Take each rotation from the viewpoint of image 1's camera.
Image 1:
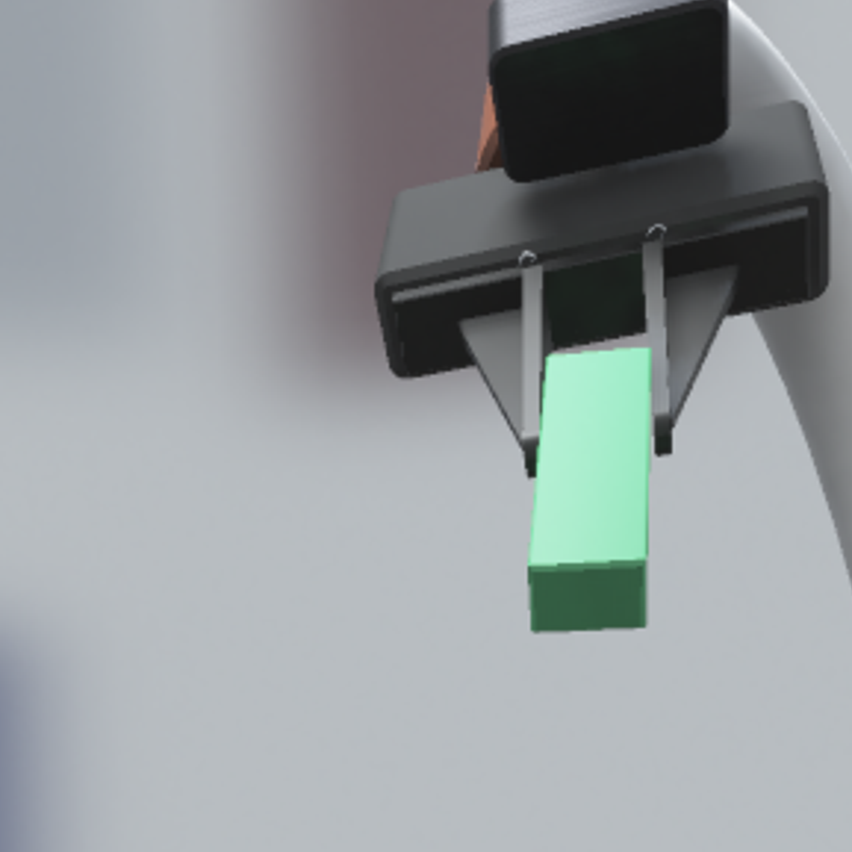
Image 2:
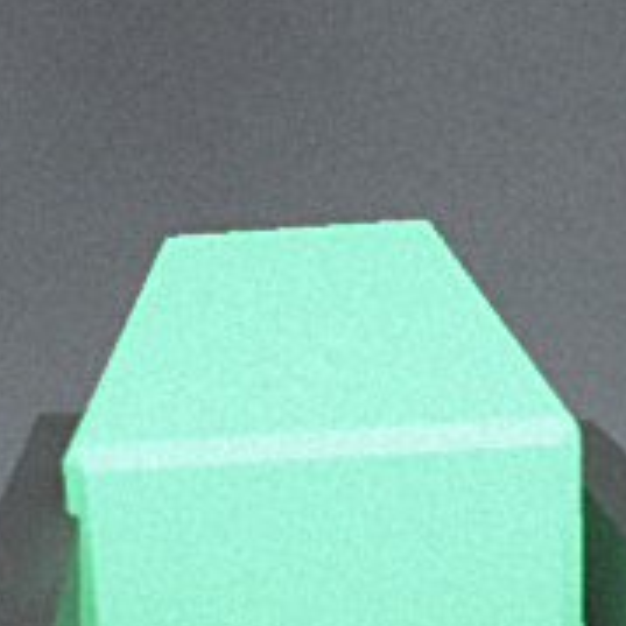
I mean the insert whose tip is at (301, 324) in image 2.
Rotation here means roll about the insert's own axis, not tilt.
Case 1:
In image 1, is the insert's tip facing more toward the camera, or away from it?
Toward
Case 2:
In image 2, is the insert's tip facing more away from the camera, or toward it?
Away
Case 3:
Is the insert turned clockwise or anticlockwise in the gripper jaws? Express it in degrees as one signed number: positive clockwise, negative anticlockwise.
5
